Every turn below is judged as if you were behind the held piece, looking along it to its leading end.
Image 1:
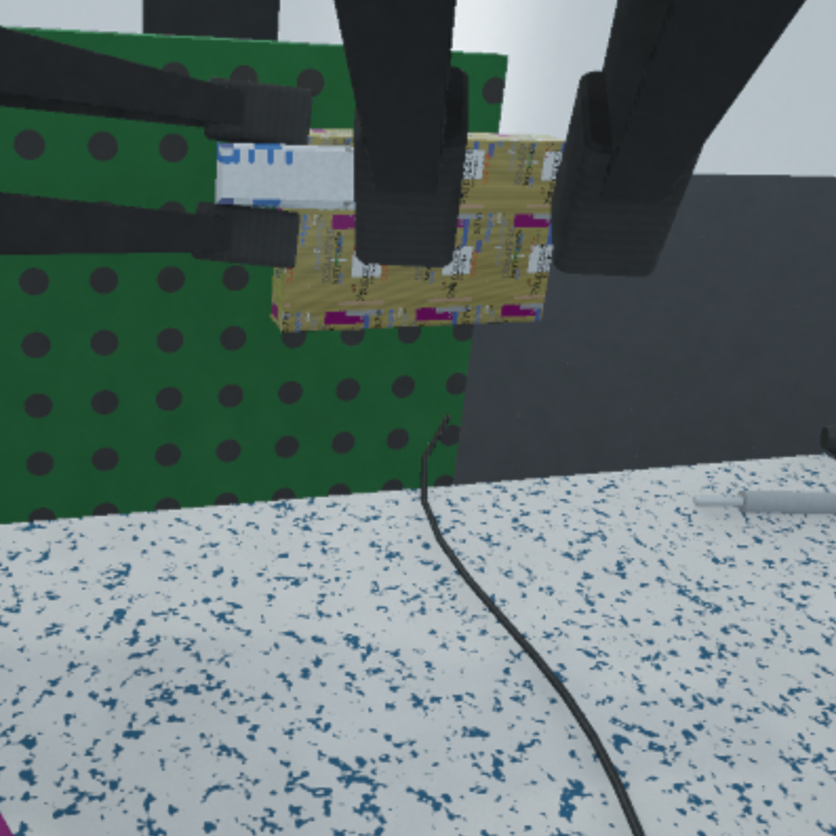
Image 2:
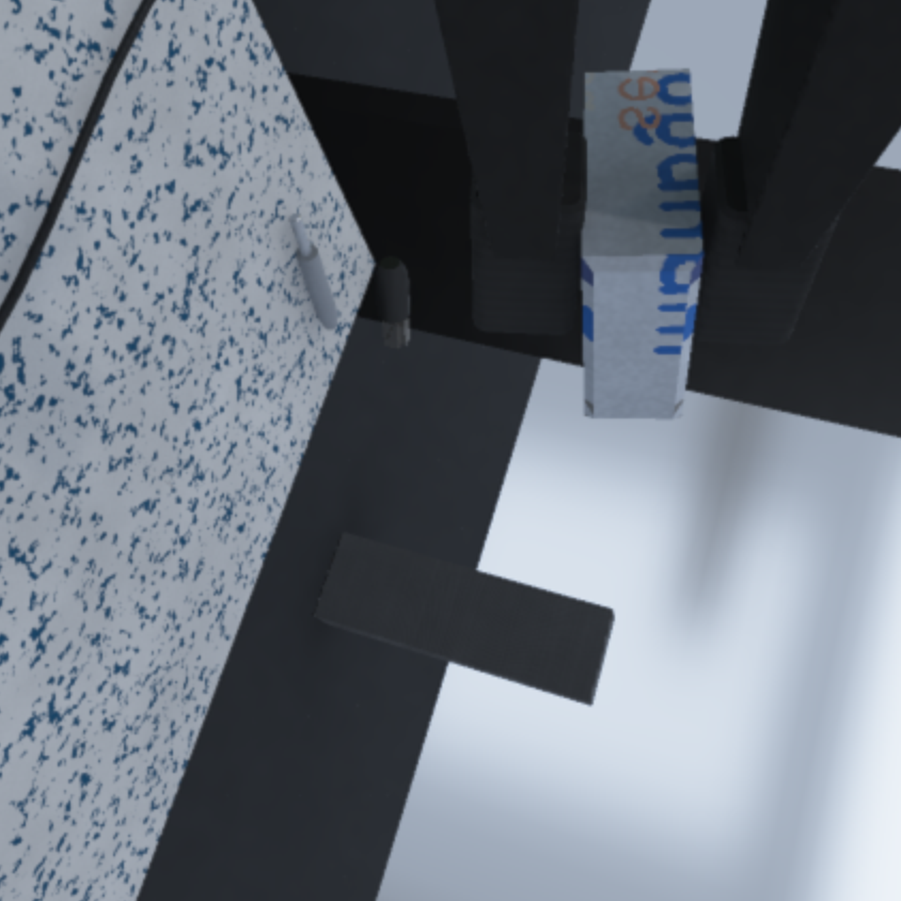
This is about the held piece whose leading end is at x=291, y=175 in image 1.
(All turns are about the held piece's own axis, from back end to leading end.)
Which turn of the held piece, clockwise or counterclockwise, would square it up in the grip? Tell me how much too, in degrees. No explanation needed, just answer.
4.8° counterclockwise
